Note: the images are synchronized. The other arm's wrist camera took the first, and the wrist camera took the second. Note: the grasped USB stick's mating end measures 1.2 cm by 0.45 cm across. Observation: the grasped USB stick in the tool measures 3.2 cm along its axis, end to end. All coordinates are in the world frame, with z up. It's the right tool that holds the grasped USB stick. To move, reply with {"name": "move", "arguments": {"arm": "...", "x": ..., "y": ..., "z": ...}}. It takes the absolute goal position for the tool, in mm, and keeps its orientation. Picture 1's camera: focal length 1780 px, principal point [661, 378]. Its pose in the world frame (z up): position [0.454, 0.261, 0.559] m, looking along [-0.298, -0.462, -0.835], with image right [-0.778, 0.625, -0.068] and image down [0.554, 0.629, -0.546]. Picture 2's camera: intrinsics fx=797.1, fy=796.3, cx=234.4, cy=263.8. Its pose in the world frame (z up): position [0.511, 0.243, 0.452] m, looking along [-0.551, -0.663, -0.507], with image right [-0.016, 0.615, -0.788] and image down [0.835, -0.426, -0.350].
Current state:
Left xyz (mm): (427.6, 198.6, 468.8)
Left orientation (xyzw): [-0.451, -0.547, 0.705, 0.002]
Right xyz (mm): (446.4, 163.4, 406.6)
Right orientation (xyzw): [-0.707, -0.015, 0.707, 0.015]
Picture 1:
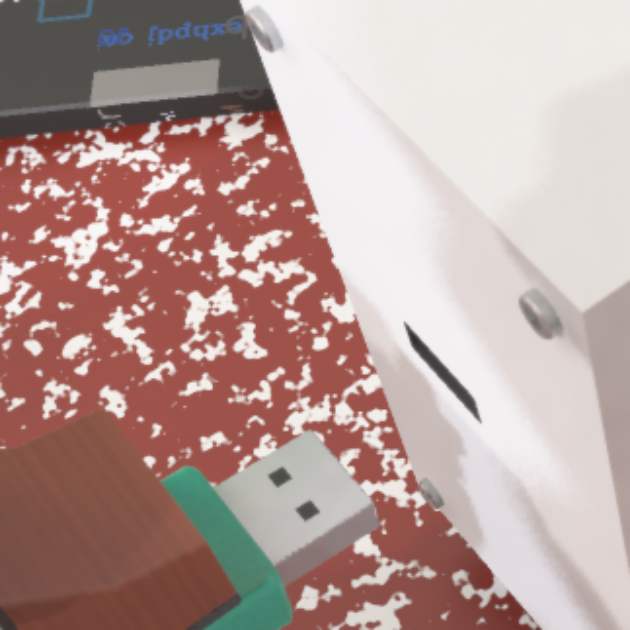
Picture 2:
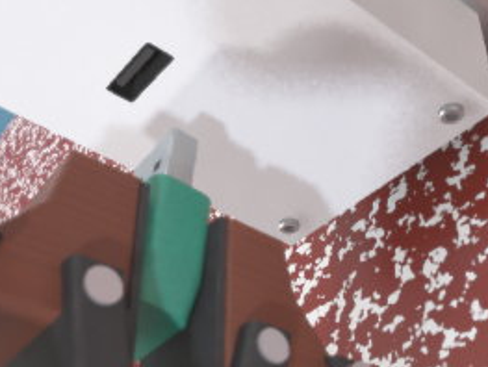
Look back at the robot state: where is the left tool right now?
(427.6, 198.6, 468.8)
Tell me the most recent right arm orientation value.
[-0.707, -0.015, 0.707, 0.015]
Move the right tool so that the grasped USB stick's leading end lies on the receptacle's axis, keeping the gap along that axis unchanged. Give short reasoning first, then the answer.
Now at (446.4, 163.4, 406.6)
Move by (0.0, 0.2, 6.3)
x: 446.4 + 0.0 = 446.4
y: 163.4 + 0.2 = 163.6
z: 406.6 + 6.3 = 412.9
Answer: {"name": "move", "arguments": {"arm": "right", "x": 446.4, "y": 163.6, "z": 412.9}}
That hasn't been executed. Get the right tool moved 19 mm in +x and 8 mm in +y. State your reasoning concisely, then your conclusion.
Now at (446.4, 163.4, 406.6)
Move by (19.0, 8.0, 0.0)
x: 446.4 + 19.0 = 465.4
y: 163.4 + 8.0 = 171.4
z: 406.6 + 0.0 = 406.6
Answer: {"name": "move", "arguments": {"arm": "right", "x": 465.4, "y": 171.4, "z": 406.6}}
